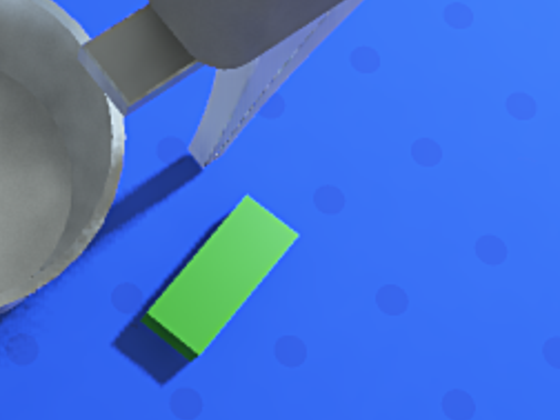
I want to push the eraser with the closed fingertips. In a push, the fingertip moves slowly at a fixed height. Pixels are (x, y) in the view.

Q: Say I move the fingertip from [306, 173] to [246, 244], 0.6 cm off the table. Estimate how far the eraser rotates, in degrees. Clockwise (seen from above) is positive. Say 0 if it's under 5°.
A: 0
